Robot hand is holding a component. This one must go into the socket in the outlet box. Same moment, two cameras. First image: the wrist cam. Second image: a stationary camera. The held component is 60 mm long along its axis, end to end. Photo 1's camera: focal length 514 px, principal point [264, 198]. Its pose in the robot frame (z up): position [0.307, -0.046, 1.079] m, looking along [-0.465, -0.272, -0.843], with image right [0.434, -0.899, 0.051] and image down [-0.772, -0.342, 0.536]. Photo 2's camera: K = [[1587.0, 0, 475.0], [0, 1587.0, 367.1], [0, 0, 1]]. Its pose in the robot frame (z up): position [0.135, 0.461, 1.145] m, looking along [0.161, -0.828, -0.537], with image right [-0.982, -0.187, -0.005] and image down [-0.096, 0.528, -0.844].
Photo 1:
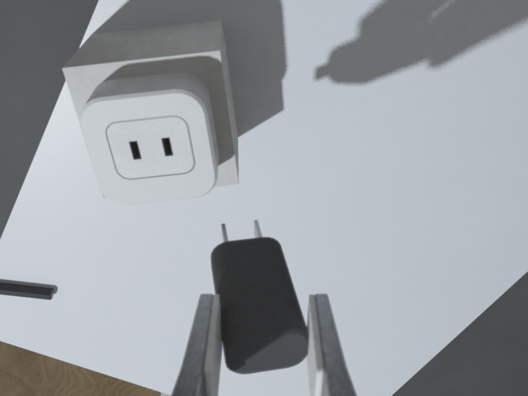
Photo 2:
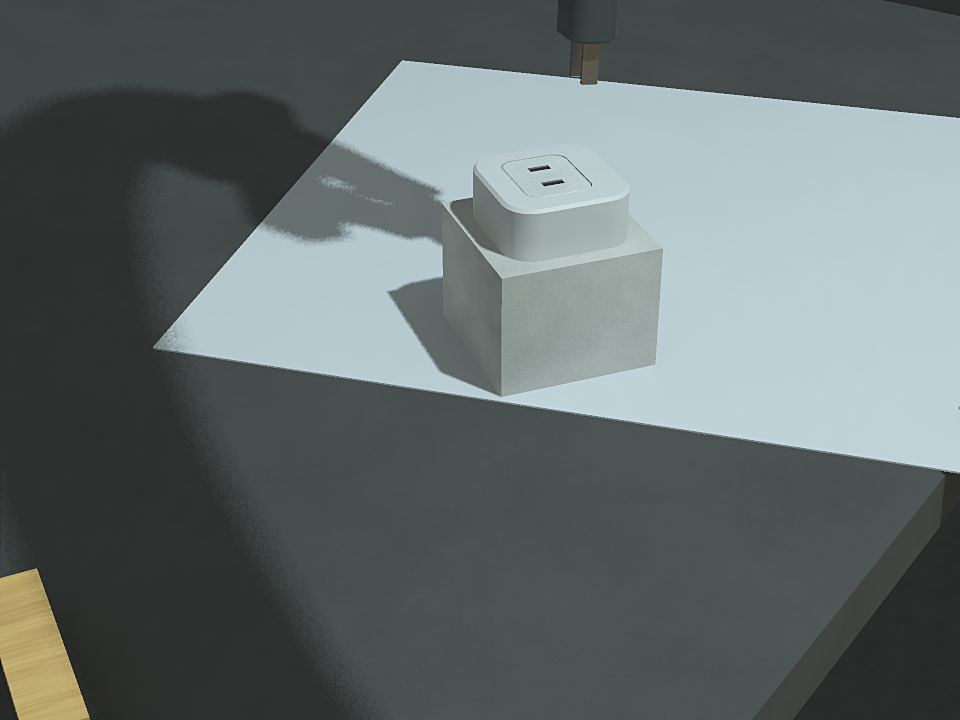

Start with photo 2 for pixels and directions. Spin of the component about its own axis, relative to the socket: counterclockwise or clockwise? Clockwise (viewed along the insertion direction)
clockwise

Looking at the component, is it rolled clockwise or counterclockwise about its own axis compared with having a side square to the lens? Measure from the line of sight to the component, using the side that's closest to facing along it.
counterclockwise

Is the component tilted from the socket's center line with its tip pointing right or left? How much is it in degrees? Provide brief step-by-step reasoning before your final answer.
Tip at [583, 80]
20 mm back along its center line: [586, 27]
If it were straight, that would be at [584, 29]
The difference has a component of 1.4 px right
At about 2.71 px/mm, that's 1.4 / 2.71 = 0.5 mm
Its back end leans asin(0.5 / 20) = 1° that way, so its tip points left
=> left, 1 degree

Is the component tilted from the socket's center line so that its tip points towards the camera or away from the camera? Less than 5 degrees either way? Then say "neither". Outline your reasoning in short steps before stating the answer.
If it were straight, the component would be seen about 68° from end-on
It's seen about 76° from end-on
Its back end leans 76 - 68 = 8° away from the camera, so its tip points towards the camera
=> towards

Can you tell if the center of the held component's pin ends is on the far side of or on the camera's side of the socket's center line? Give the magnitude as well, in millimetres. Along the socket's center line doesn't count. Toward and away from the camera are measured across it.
far side, 39.8 mm

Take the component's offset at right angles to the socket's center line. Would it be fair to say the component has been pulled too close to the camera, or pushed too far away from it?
pushed
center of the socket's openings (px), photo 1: [151, 148]
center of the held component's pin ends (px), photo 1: [239, 227]
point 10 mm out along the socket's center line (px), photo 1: [147, 160]
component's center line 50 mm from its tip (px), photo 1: [262, 328]
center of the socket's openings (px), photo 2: [546, 175]
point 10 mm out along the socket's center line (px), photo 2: [546, 150]
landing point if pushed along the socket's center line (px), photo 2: [581, 130]
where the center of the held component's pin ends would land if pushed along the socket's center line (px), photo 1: [239, 199]

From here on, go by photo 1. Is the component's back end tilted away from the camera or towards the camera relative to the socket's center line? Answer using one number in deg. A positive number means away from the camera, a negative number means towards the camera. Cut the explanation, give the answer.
3

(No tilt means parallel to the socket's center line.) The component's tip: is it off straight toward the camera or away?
Toward, by 3°.
